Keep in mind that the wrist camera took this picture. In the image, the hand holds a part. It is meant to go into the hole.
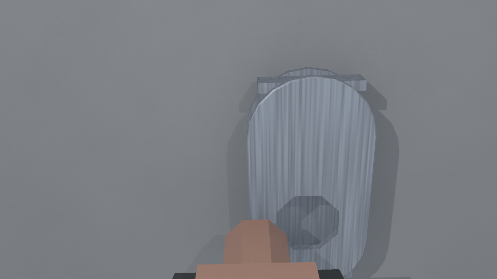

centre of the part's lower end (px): (256, 245)
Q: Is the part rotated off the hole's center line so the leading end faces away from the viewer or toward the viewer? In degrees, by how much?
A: 0°
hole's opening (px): (307, 223)
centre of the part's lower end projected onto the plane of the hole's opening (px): (255, 236)
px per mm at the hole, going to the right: 3.2
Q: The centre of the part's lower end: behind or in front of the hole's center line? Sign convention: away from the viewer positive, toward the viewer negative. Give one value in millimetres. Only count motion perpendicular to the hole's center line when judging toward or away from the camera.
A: 2.8
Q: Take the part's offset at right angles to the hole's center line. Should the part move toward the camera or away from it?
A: toward
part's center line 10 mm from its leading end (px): (256, 266)
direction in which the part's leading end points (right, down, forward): [0.00, -0.37, 0.93]
